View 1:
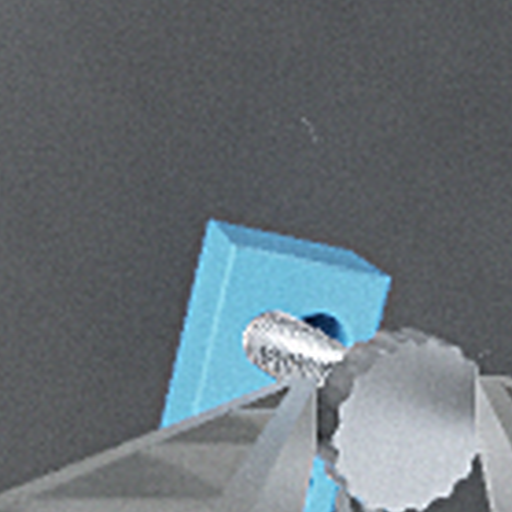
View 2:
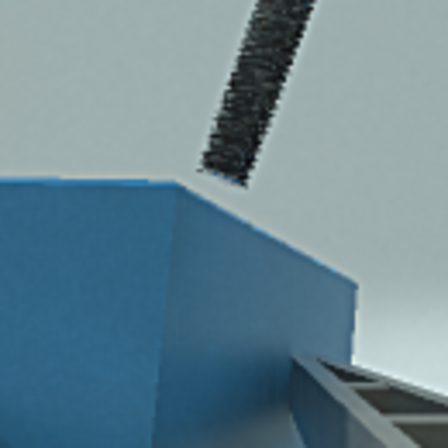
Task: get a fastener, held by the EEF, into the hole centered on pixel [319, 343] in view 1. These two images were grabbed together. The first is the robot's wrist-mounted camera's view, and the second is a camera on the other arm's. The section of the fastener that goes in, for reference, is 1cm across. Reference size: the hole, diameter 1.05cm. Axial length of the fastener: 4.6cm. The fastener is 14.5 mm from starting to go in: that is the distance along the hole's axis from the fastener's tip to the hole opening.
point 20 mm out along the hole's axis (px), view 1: x=344, y=370
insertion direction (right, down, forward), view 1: [-0.27, -0.17, 0.95]
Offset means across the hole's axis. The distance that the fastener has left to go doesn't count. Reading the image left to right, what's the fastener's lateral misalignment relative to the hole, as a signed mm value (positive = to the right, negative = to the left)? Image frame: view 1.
-11.0 mm
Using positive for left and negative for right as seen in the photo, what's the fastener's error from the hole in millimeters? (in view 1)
+11.0 mm
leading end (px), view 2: x=221, y=179
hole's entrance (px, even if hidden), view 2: x=277, y=265
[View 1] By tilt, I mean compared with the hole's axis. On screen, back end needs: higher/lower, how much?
Higher, 4°
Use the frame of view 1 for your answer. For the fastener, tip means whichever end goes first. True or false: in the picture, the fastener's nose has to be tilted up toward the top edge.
False
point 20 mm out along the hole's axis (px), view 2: x=288, y=146
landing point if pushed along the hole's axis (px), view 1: x=256, y=320
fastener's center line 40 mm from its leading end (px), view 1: x=392, y=414
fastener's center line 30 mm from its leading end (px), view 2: x=281, y=15
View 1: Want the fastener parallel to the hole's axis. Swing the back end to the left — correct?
yes
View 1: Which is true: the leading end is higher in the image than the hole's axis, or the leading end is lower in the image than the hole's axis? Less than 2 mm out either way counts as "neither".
higher
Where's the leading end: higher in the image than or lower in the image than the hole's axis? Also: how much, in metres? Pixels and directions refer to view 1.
higher, 0.0047 m
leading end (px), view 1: x=269, y=339
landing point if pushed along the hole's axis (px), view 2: x=213, y=263
